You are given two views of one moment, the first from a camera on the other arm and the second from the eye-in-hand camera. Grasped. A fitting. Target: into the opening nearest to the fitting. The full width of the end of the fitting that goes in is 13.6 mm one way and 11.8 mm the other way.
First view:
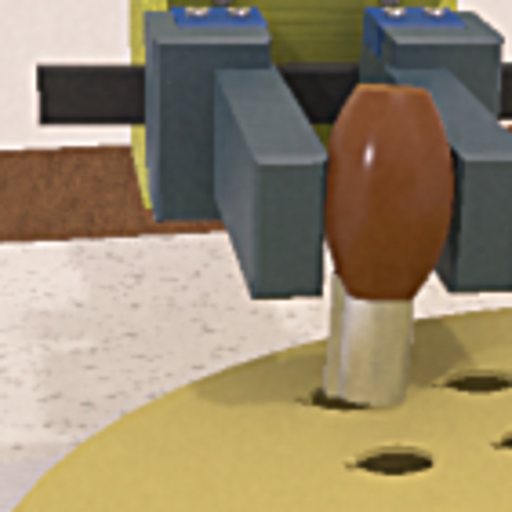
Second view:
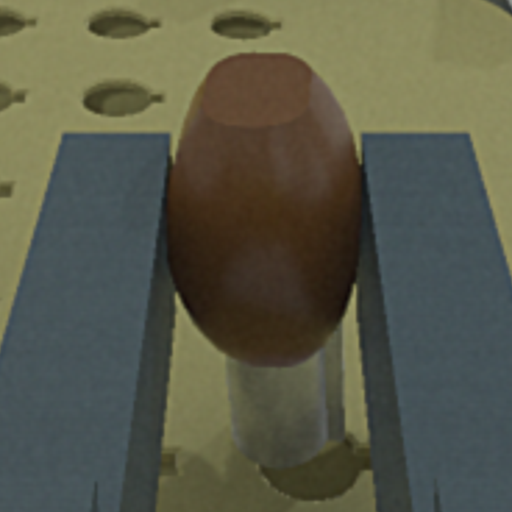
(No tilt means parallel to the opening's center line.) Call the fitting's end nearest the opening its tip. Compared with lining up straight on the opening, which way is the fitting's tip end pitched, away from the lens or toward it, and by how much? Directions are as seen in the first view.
Toward the lens, 6°

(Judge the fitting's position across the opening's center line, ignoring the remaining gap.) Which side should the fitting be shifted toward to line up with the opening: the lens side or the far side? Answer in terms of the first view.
the far side

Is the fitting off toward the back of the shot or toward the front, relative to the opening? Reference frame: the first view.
Toward the front

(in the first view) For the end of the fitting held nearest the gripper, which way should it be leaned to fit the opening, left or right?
left

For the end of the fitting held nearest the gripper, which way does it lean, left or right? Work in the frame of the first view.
right

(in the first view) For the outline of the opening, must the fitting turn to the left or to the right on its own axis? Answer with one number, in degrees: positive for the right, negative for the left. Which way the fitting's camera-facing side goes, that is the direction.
10

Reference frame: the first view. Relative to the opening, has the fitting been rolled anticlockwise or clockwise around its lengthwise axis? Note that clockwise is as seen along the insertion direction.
Clockwise
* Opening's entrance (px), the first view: (347, 396)
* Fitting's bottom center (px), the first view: (371, 396)
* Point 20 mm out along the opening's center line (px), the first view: (344, 280)
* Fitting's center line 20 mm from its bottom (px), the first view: (380, 276)
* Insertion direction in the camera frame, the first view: [0.03, 0.92, 0.38]
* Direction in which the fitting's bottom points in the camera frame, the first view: [-0.06, 0.96, 0.29]
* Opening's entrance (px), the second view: (309, 457)
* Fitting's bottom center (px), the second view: (281, 429)
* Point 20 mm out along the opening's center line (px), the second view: (322, 322)
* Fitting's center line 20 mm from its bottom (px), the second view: (272, 305)
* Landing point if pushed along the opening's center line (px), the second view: (280, 435)
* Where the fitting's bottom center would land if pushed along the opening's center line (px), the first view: (371, 401)

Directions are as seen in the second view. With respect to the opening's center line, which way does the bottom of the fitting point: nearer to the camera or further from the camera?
Further

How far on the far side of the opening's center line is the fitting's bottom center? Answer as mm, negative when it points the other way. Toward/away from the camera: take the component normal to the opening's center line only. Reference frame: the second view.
3.0

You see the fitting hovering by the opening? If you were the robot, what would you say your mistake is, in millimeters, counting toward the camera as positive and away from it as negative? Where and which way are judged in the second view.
-3.0 mm
